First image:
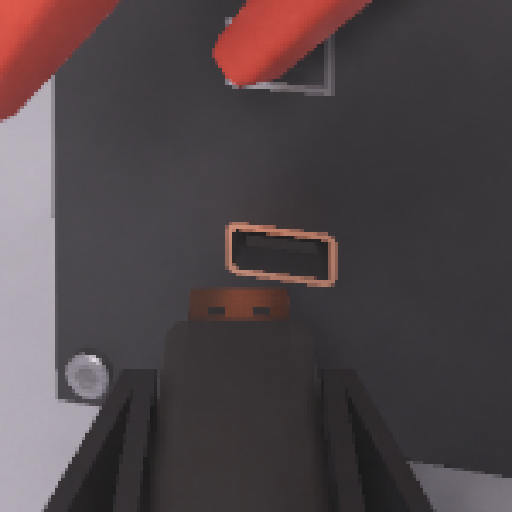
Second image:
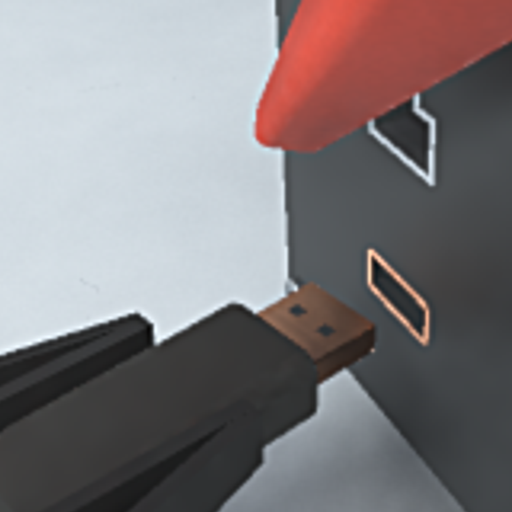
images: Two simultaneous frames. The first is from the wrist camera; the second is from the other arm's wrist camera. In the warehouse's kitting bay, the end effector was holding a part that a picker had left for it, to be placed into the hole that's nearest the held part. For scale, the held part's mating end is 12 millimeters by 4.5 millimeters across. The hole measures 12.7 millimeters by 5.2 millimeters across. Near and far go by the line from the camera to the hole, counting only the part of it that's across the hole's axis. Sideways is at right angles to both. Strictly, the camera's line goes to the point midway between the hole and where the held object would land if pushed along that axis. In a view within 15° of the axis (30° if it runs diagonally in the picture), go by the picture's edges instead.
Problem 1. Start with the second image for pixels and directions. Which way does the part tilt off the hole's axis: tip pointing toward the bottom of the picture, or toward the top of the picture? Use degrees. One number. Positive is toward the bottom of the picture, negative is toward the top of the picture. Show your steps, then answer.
Tip at (343,314)
30 mm back along its center line: (161,423)
If it were straight, that would be at (131,393)
The difference has a component of 37.5 px toward the bottom of the picture
At about 8.35 px/mm, that's 37.5 / 8.35 = 4.5 mm
Its back end leans asin(4.5 / 30) = 9° that way, so its tip points toward the top of the picture
So: -9
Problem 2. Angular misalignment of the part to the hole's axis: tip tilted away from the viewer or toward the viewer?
away
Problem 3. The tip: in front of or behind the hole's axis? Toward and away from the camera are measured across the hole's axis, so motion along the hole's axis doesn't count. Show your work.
The second image: tip at (343,314), hole at (397,295)
The first image: tip at (238,305), hole at (280,254)
Let g be the gap along the axis, d the offset away from the second image's camera, and s the offset downward in the second image
s ≈ -0.1 mm
In the second image it looks 7.4 mm out along the axis: 0.91 g + 0.41 d = 7.4
In the first image it looks 7.3 mm out along the axis: 0.51 g + 0.79 d + 0.34 s = 7.3
Solving: g = 5.6 mm, d = 5.7 mm
So: behind
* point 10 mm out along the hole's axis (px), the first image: (262,298)
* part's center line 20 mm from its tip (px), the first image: (238,407)
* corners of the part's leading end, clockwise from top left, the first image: (190,287), (287,287), (287,323), (190,323)
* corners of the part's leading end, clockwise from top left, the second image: (311,280), (377,324), (376,350), (311,306)
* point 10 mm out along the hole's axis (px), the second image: (328,321)
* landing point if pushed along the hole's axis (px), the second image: (379,301)
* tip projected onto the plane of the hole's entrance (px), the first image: (249,280)
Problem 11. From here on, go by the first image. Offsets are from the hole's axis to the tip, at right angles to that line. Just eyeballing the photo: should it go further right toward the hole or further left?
It should go further right.
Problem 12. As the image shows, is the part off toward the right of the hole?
No
